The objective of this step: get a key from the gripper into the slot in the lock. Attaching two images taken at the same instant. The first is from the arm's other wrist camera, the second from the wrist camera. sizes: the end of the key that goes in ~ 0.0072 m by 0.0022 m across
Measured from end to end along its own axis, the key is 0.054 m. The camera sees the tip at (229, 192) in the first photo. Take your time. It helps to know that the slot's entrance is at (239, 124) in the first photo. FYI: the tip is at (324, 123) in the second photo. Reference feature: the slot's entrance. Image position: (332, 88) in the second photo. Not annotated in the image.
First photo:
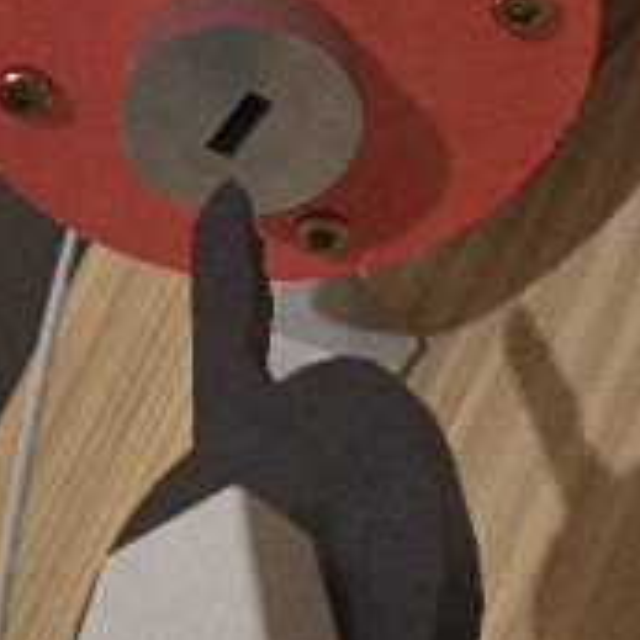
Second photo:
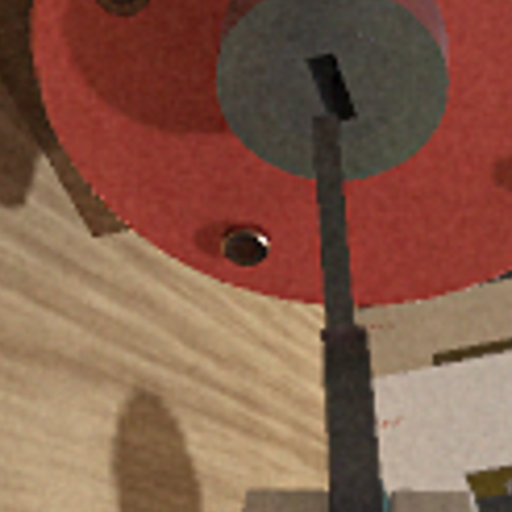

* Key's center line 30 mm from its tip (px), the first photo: (247, 458)
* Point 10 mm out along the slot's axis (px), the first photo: (236, 202)
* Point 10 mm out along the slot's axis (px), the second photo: (328, 152)
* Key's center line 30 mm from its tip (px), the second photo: (344, 397)
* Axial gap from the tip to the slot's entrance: 7.5 mm
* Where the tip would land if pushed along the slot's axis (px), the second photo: (327, 77)
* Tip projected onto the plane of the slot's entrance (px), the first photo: (232, 134)
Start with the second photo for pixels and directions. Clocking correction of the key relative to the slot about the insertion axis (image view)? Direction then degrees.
CCW 17 deg
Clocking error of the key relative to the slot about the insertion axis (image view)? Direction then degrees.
CW 17 deg
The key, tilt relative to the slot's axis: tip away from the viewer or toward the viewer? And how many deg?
Toward, 9 deg
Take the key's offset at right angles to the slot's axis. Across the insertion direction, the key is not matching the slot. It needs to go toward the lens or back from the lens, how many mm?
Back from the lens, 1.3 mm.
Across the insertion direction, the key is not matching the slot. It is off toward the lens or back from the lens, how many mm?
Toward the lens, 1.3 mm.
